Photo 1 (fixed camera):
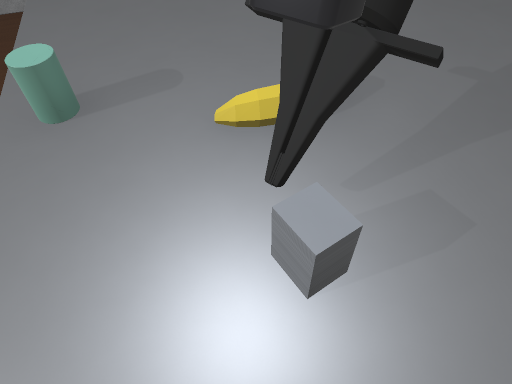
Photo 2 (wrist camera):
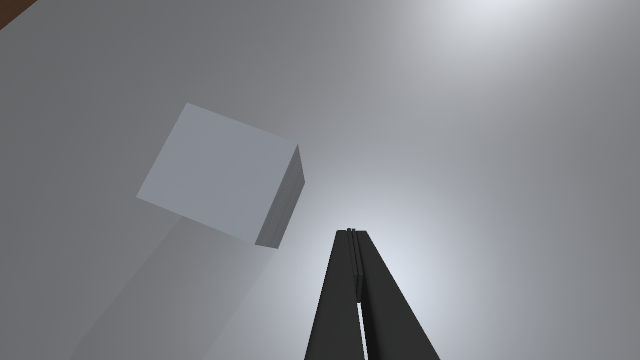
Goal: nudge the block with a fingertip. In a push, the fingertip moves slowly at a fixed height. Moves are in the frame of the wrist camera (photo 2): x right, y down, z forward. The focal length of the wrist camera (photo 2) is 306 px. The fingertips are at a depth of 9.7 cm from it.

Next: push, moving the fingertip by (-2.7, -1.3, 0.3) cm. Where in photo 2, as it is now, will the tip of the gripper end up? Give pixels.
(267, 200)

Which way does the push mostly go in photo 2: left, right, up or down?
left

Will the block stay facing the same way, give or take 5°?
Yes.
